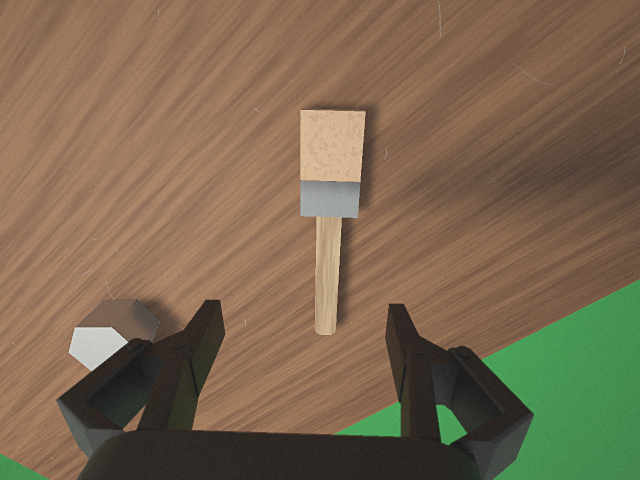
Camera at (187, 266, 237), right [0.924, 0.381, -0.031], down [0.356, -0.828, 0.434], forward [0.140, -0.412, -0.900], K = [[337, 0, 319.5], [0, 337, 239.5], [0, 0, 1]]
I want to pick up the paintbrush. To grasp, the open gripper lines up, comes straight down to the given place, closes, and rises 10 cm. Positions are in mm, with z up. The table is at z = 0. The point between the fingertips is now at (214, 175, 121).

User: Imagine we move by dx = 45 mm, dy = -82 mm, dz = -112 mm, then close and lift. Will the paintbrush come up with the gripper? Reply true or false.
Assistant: true

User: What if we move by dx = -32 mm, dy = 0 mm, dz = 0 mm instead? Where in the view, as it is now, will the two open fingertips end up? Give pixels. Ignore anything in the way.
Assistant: (150, 293) and (318, 296)

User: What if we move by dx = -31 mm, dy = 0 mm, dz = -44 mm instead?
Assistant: (191, 246) and (322, 248)
